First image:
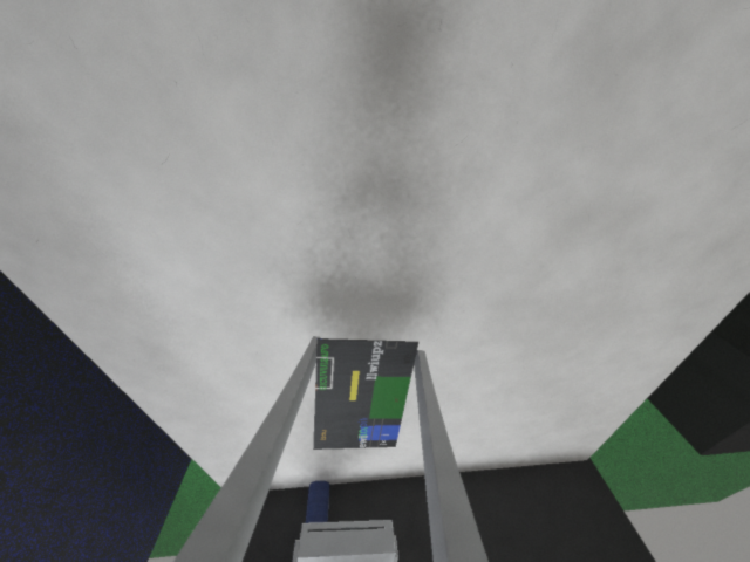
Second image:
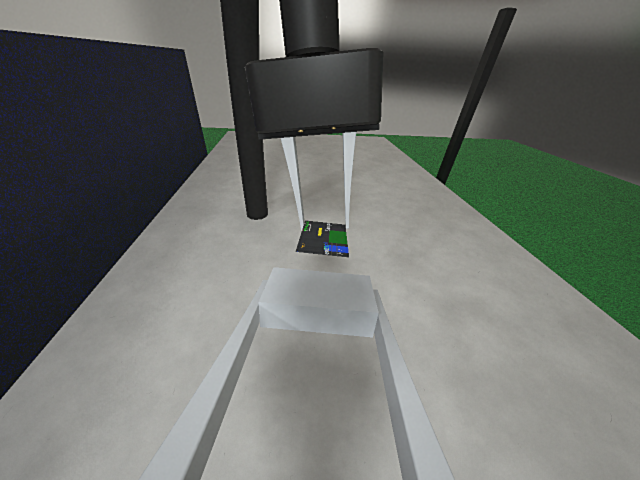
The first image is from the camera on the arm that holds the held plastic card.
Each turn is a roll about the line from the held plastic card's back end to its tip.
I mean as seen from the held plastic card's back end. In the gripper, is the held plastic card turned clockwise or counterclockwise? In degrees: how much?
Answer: counterclockwise, 10°
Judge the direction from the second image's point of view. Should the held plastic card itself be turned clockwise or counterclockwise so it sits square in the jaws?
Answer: counterclockwise
